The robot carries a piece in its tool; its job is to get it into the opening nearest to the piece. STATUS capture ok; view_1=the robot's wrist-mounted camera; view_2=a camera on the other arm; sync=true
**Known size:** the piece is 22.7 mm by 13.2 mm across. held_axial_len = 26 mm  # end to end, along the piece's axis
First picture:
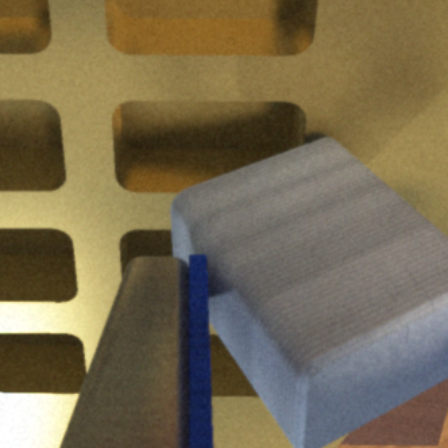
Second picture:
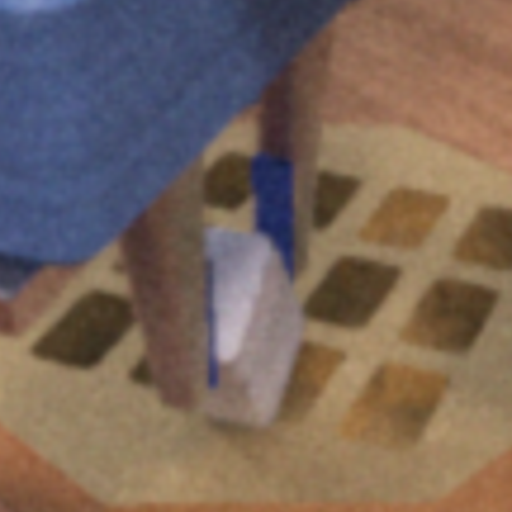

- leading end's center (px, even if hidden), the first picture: [254, 202]
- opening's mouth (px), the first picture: [208, 149]
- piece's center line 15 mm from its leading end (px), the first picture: [329, 286]
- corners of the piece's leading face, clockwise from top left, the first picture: [172, 193], [330, 135], [325, 209], [177, 270]
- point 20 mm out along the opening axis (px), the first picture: [210, 267]
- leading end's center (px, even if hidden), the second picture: [255, 365]
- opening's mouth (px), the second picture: [289, 378]
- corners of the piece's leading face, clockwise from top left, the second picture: [243, 306], [306, 318], [268, 427], [204, 413]
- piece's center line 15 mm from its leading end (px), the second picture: [234, 324]
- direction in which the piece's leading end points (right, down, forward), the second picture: [0.16, 0.37, 0.91]
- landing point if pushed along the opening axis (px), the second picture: [257, 391]
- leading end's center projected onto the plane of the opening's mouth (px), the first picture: [251, 172]
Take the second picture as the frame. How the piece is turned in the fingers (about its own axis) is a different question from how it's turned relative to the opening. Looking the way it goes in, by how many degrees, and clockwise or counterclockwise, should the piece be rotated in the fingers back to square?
It should be rotated 3° clockwise back to square.
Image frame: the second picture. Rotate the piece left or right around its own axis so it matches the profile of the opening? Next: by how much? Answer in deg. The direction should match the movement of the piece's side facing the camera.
3 degrees left
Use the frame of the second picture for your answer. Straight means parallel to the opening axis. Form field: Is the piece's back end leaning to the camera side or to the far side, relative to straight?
The back end leans 25° to the camera side.
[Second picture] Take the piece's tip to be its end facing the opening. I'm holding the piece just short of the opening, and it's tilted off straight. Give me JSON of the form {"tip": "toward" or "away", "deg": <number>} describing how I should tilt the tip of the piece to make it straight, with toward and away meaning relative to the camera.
{"tip": "toward", "deg": 25}
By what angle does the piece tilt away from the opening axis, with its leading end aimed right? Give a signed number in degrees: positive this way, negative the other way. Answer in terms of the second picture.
12
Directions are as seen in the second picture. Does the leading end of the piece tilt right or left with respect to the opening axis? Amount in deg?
12 degrees right
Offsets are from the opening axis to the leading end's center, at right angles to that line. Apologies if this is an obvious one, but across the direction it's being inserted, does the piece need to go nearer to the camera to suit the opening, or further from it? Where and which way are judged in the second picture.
further
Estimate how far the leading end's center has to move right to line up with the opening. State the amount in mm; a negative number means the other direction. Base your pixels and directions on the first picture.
-5.3
